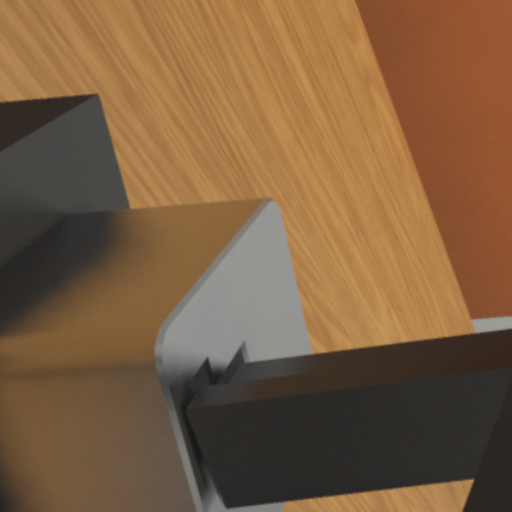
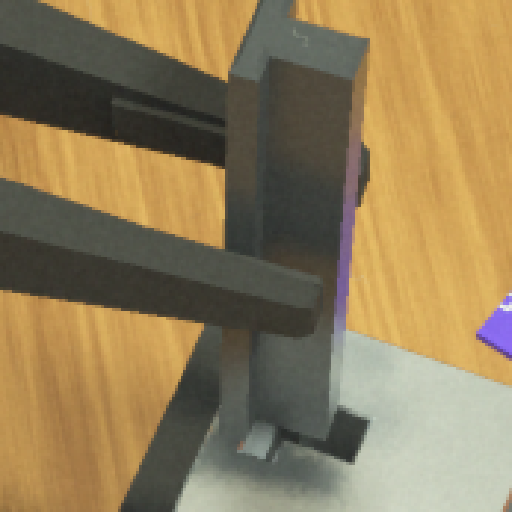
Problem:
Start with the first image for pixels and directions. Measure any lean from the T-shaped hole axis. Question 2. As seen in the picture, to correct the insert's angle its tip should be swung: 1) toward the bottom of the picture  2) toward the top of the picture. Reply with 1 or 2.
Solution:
2
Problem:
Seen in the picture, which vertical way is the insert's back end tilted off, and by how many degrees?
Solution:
Up, 3°
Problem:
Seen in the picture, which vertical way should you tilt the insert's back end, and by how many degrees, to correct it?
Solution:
Down, 3°
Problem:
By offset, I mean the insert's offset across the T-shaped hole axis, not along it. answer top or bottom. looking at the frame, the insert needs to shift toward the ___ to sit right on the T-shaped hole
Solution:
top
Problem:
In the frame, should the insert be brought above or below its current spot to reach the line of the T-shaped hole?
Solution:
Above
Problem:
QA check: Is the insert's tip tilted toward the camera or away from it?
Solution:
The tip is tilted 2° away from the camera.
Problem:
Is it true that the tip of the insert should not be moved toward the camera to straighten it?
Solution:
No
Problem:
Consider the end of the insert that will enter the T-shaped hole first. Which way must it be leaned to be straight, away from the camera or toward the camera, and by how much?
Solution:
Toward the camera, 2°
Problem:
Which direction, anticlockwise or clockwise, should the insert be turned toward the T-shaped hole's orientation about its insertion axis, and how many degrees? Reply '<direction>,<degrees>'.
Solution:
clockwise,3
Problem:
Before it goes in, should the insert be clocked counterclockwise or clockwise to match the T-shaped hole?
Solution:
clockwise
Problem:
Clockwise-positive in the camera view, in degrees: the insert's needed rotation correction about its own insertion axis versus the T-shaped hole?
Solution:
3°
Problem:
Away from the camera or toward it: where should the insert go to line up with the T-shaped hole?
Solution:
Away from it
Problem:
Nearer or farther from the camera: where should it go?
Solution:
farther
